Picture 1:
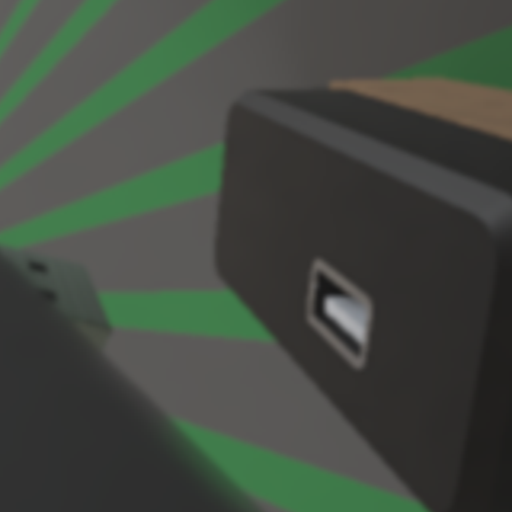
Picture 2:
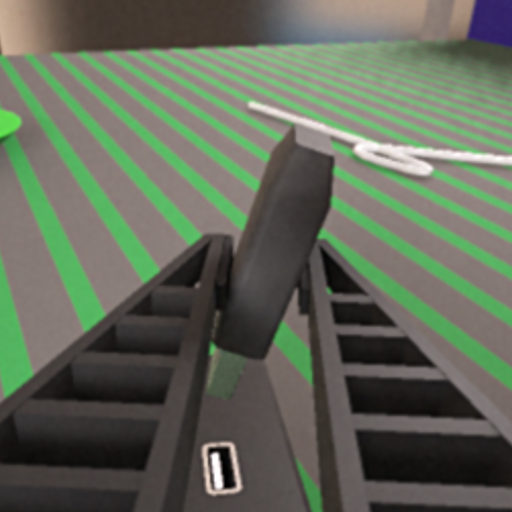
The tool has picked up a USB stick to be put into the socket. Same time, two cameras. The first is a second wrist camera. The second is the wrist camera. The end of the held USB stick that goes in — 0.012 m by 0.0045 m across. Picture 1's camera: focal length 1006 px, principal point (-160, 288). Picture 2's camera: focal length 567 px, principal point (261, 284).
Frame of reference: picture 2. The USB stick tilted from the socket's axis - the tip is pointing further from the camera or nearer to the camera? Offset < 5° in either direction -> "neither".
Further
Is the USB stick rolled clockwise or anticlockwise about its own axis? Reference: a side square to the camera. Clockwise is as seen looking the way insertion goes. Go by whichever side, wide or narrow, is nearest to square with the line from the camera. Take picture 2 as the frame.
Anticlockwise
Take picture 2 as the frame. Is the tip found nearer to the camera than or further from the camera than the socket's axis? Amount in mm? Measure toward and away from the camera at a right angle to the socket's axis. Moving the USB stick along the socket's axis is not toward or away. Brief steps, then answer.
Picture 2: tip at (221, 376), socket at (221, 467)
Picture 1: tip at (90, 314), socket at (337, 311)
Let g be the gap along the axis, d the offset away from picture 2's camera, and s the offset to the right in picture 2
s ≈ 0.1 mm
In picture 2 it looks 15.8 mm out along the axis: 0.73 g + 0.68 d = 15.8
In picture 1 it looks 20.9 mm out along the axis: 0.93 g + 0.32 d - 0.15 s = 20.9
Solving: g = 23.0 mm, d = -1.4 mm
Answer: Nearer, 1.4 mm
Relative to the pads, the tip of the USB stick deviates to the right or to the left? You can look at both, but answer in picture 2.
Left
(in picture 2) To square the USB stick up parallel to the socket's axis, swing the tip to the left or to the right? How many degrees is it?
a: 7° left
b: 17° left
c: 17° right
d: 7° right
c
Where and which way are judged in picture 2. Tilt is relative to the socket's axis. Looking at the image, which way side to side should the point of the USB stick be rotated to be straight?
Right
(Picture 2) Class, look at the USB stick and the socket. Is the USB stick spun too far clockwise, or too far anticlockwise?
clockwise
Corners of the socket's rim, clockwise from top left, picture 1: (317, 266), (368, 307), (360, 360), (311, 314)
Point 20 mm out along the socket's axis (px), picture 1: (118, 309)
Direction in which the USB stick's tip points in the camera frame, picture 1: [0.97, 0.23, 0.12]
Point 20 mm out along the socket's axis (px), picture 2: (220, 384)
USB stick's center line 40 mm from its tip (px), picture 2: (299, 176)
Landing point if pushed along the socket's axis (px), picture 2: (221, 472)
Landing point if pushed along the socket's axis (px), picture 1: (343, 317)
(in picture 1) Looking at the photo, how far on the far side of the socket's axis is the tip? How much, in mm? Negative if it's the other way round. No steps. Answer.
-1.3
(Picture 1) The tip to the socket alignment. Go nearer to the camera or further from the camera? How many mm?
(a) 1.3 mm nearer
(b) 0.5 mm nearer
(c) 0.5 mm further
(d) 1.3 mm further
d
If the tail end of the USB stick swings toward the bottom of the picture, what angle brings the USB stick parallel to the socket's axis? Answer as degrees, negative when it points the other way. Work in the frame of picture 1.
13
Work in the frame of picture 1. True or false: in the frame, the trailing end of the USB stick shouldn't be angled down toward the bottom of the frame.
False
